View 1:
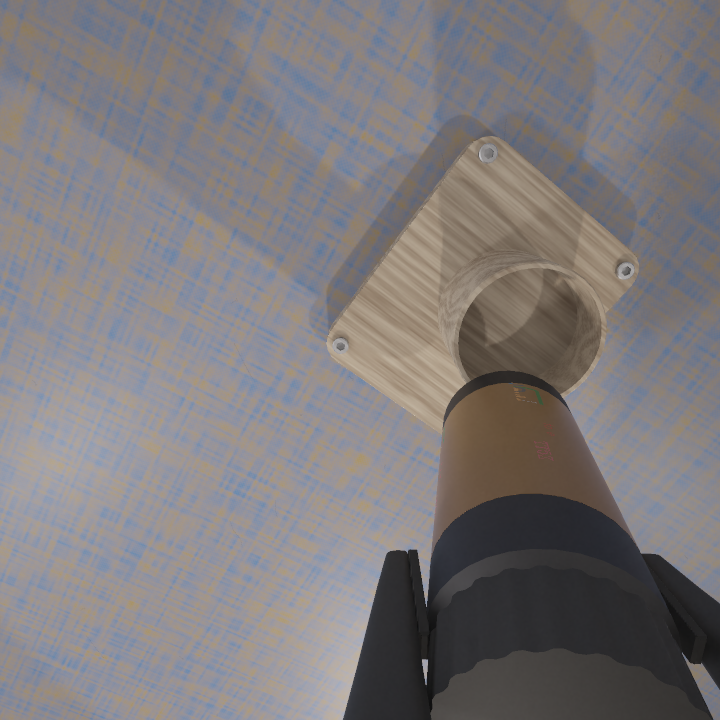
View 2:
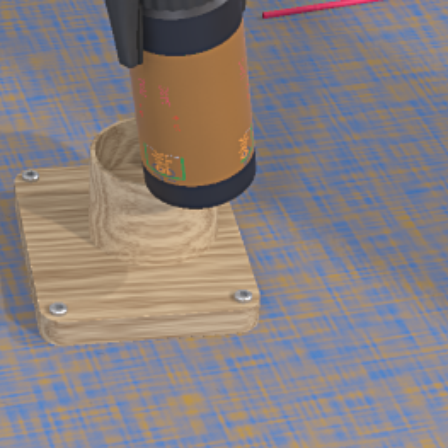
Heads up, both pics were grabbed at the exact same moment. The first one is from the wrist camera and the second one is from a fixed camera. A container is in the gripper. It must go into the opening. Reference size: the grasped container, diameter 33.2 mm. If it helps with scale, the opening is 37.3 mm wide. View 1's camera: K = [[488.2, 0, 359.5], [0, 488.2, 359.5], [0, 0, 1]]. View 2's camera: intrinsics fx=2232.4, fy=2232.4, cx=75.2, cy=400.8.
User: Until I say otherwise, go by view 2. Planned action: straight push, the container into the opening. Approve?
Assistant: Not yet. Tilt the container's tail end 7° right and 8° away from the camera, pivoting on its leading end. Shift the container 13.7 mm left and 19.5 mm away from the camera. Then guide it straight in.
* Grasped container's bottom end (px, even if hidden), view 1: (505, 426)
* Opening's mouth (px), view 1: (529, 339)
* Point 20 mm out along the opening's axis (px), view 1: (557, 364)
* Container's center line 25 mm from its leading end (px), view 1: (514, 475)
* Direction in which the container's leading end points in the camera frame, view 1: [0.20, -0.31, 0.93]
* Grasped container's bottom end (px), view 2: (200, 176)
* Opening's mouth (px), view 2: (156, 150)
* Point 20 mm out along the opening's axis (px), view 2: (158, 93)
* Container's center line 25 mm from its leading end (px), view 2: (193, 110)
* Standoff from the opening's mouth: 4.1 mm
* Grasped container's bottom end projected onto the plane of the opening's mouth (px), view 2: (200, 188)
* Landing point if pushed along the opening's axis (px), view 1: (501, 419)
